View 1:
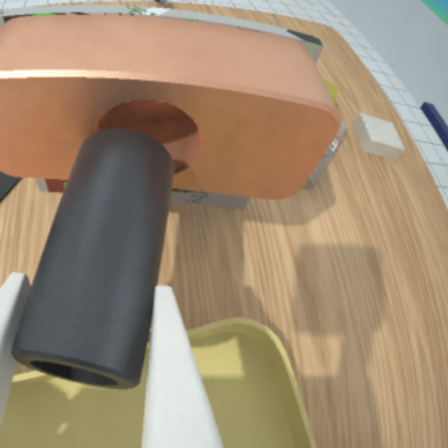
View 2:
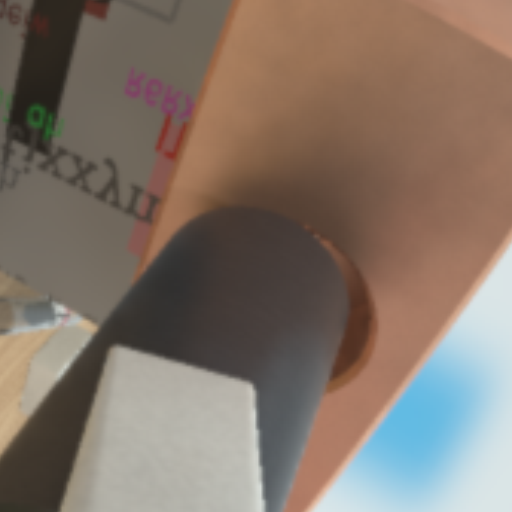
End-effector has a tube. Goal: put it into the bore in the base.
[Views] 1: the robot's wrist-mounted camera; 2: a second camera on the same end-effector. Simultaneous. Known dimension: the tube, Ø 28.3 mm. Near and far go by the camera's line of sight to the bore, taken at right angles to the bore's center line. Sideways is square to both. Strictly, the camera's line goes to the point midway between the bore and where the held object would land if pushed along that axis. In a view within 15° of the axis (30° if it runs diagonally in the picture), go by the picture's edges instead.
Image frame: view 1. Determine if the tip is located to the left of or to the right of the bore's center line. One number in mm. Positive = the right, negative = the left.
-5.7
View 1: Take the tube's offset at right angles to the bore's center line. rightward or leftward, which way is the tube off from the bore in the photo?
leftward
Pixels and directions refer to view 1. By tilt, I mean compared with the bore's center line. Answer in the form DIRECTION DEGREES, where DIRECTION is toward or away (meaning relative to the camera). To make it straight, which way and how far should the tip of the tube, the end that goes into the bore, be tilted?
toward 3.3
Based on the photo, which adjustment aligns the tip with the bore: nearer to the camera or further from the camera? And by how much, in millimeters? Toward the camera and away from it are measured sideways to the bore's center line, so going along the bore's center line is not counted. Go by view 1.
Nearer, 3.3 mm
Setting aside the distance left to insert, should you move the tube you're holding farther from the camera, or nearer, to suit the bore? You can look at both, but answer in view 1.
Nearer
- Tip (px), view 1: (125, 165)
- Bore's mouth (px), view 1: (147, 142)
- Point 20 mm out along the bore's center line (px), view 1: (143, 198)
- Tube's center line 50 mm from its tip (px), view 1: (84, 331)
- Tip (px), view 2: (250, 297)
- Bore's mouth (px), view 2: (270, 311)
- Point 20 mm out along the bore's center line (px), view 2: (221, 390)
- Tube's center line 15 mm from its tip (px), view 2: (219, 354)
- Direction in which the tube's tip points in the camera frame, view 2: [0.33, -0.58, 0.75]
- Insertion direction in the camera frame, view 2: [0.41, -0.61, 0.68]
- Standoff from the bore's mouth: 6.8 mm
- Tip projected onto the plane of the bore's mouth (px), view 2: (266, 274)
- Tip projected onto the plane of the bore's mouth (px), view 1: (127, 148)
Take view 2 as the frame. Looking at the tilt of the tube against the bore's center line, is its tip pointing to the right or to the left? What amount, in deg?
Left, 3.0°
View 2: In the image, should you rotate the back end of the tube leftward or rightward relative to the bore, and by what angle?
Leftward, 3.0°
